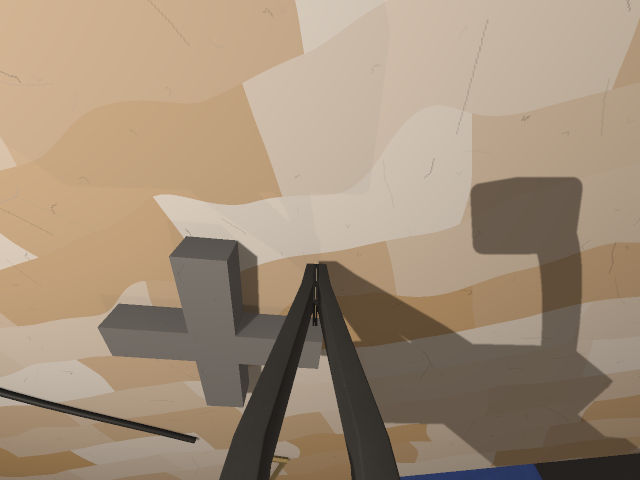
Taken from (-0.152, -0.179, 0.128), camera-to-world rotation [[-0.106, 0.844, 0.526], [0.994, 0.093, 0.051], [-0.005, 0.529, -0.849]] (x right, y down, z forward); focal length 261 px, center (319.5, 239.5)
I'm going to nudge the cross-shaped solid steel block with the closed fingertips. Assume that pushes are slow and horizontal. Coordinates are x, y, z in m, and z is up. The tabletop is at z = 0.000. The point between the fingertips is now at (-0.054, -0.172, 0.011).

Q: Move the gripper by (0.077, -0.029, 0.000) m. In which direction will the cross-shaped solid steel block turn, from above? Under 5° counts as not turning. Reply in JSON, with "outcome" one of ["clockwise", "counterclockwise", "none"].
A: {"outcome": "clockwise"}

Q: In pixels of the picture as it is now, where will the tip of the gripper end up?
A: (266, 355)

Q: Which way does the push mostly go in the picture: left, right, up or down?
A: down

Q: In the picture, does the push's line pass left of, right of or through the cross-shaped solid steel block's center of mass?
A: Right of it

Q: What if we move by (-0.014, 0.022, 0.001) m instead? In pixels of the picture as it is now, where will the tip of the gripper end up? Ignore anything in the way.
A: (357, 262)

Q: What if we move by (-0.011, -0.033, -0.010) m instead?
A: (262, 247)
